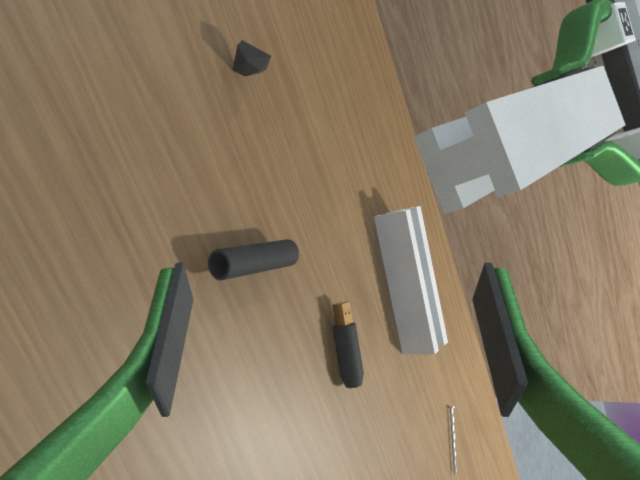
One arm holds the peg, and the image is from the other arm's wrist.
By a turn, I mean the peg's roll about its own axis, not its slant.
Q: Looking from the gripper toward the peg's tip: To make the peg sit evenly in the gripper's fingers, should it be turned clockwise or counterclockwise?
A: counterclockwise
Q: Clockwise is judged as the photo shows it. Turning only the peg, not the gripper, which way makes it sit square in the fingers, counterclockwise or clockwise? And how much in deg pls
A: 4° clockwise
